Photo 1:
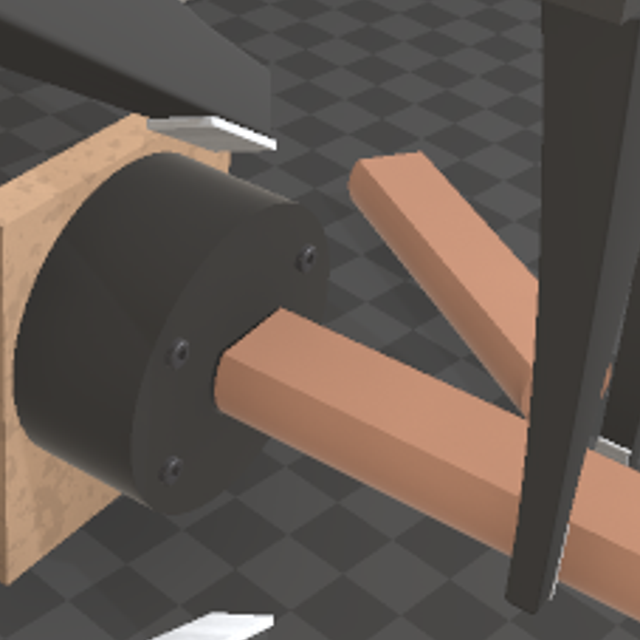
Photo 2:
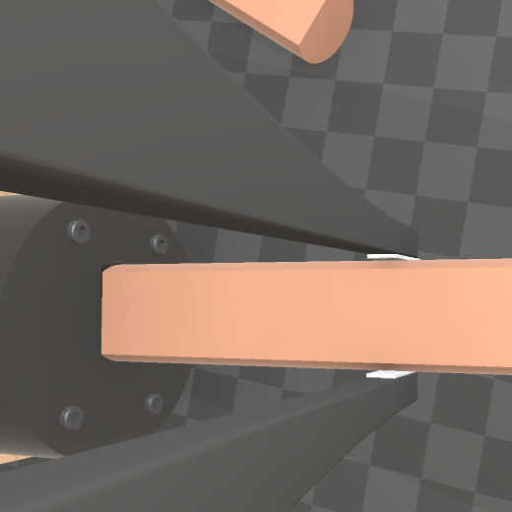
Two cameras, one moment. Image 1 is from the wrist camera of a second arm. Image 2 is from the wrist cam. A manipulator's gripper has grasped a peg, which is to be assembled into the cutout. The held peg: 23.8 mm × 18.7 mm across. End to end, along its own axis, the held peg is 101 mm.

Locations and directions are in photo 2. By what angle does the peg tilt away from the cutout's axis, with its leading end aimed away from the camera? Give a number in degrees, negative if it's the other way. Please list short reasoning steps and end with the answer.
If it were straight, the peg would be seen about 49° from end-on
It's seen about 49° from end-on
Its tail end leans 49 - 49 = 0°
So: 0

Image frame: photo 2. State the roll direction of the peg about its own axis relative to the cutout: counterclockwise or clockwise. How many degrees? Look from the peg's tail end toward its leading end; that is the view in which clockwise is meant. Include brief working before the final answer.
Across its leading end, its midline runs from [121, 360] to [123, 264]
Matched to the cutout, that would run from [120, 360] to [124, 264]
So it's rolled about 1° counterclockwise
So: 1 deg counterclockwise

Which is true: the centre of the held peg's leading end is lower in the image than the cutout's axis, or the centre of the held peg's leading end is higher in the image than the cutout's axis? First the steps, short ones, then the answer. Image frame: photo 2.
Leading end at [122, 312], cutout at [121, 309]
Gap along the axis ≈ 1.4 mm
Pushed straight in, it lands at [117, 312]
Its miss has a component of 2.9 px down in the image
Scale that way ≈ 4.04 px/mm
Offset = 2.9 / 4.04 = 0.7 mm
So: Lower

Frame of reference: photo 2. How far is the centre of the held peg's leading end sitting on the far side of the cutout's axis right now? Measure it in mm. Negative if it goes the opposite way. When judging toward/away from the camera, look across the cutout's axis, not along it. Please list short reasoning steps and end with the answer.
Photo 2: leading end at [122, 312], cutout at [121, 309]
Photo 1: leading end at [250, 358], cutout at [246, 358]
Let g be the gap along the axis, d the offset away from photo 2's camera, and s the offset downward in photo 2
s ≈ 0.7 mm
In photo 2 it looks 0.3 mm out along the axis: 0.75 g + 0.66 d = 0.3
In photo 1 it looks -0.4 mm across the axis (down is positive): 0.75 d + 0.66 s = -0.4
Solving: g = 1.4 mm, d = -1.1 mm
So: -1.1

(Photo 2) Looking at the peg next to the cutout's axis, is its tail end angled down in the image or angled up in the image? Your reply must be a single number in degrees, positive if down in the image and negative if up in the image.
0
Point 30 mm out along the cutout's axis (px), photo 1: [375, 420]
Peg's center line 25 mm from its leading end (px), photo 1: [358, 409]
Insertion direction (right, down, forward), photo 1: [-0.82, -0.38, 0.42]
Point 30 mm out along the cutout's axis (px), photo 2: [226, 310]
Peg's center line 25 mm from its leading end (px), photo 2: [210, 313]
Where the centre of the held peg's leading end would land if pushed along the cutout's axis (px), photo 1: [245, 355]
